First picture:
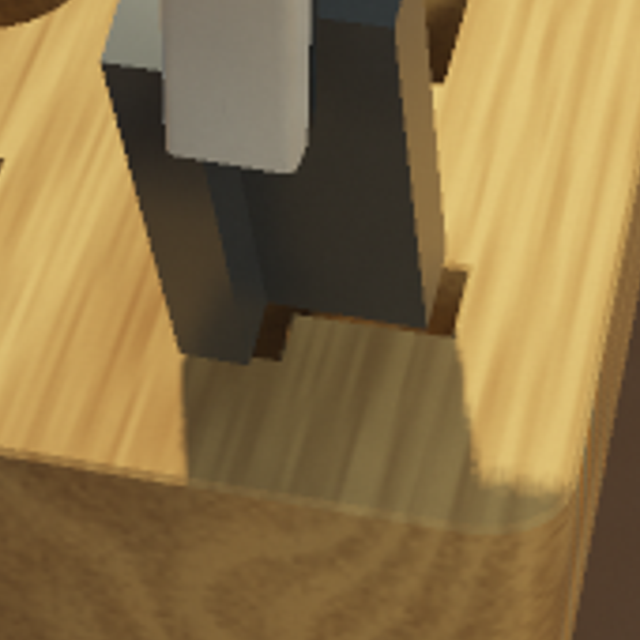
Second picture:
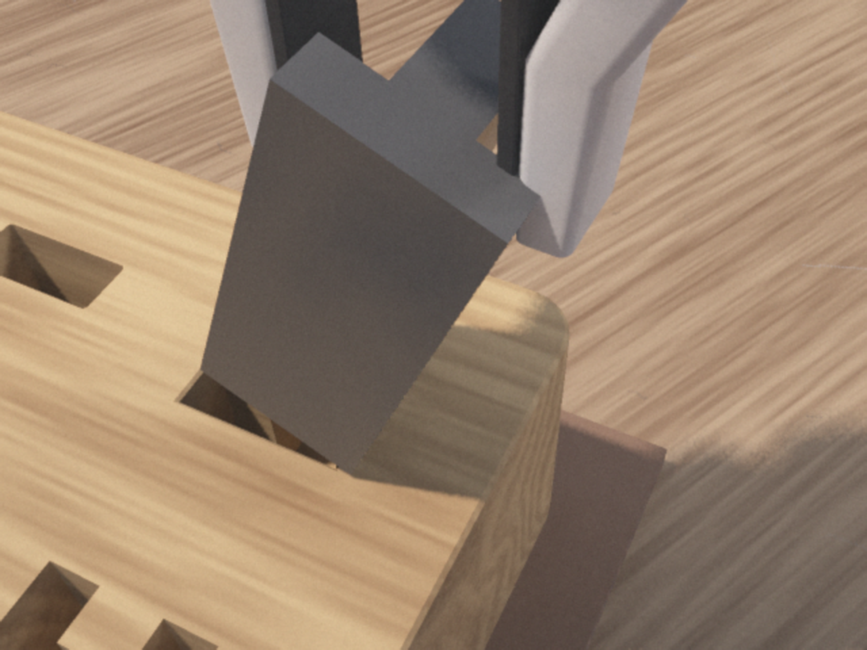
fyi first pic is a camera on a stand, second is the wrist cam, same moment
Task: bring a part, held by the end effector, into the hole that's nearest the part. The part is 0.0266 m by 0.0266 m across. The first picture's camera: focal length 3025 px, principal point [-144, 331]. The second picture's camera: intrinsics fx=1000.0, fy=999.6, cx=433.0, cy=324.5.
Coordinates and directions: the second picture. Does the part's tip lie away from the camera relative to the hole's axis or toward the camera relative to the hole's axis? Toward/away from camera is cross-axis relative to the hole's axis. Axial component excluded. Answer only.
toward
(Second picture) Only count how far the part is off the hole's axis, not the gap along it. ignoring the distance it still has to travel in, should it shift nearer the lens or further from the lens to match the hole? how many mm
further from the lens, 4 mm
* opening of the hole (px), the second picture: [303, 365]
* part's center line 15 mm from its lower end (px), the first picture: [310, 207]
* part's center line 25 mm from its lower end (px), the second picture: [364, 275]
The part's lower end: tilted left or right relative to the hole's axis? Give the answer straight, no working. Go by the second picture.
left
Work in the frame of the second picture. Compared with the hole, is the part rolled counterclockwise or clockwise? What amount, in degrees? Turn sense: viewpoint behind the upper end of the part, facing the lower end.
clockwise, 3°
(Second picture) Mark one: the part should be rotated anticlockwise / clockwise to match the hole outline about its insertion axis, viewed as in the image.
anticlockwise
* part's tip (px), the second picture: [325, 357]
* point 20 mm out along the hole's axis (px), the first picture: [344, 148]
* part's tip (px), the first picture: [321, 270]
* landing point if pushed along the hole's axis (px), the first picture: [319, 311]
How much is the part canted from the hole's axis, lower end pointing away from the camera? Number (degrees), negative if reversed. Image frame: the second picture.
16
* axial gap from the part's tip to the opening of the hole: 6 mm
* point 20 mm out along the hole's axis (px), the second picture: [286, 279]
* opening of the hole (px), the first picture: [338, 282]
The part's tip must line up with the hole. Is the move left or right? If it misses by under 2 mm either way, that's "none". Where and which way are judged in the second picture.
left
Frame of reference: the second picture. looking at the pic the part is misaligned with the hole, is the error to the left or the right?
to the right
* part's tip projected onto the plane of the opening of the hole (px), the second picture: [329, 382]
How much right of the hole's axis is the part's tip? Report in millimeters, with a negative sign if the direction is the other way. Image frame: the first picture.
-2
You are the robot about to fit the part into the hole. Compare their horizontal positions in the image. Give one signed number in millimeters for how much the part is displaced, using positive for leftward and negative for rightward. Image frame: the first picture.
+2 mm
